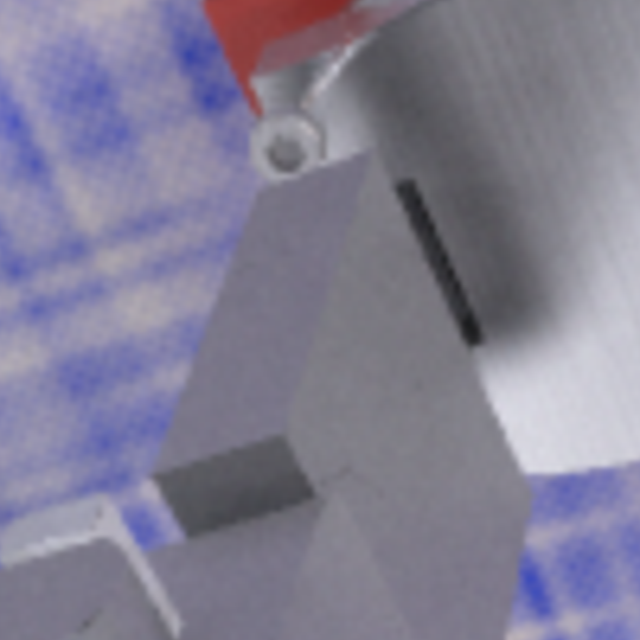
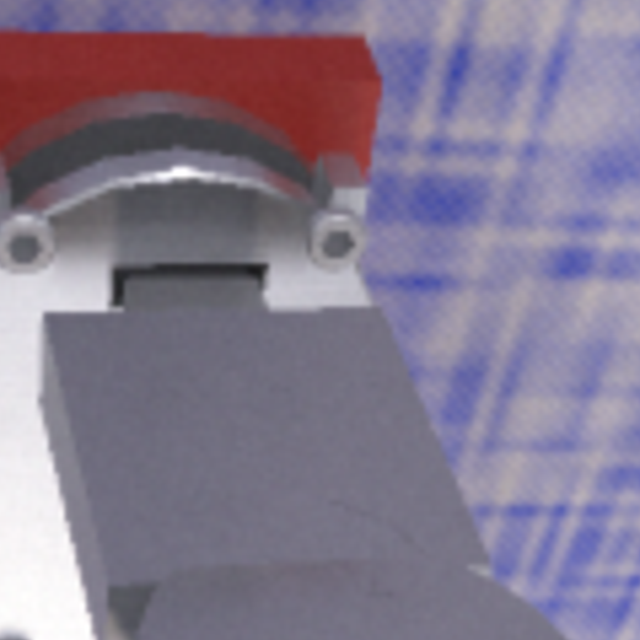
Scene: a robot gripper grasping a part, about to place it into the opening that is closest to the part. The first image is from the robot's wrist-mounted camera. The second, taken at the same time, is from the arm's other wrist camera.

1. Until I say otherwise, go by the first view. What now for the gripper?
It's lined up and straight, so push it straight in.
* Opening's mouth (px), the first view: (422, 271)
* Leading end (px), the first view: (420, 276)
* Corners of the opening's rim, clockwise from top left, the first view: (369, 203), (407, 190), (473, 337), (436, 349)
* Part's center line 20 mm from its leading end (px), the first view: (376, 440)
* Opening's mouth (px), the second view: (188, 286)
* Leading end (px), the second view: (188, 289)
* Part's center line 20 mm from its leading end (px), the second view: (237, 438)
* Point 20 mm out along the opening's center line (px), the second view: (237, 435)
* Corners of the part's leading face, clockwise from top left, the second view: (125, 278), (253, 276), (250, 300), (123, 302)
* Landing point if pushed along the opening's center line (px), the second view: (187, 286)
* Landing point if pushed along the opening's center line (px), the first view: (421, 272)
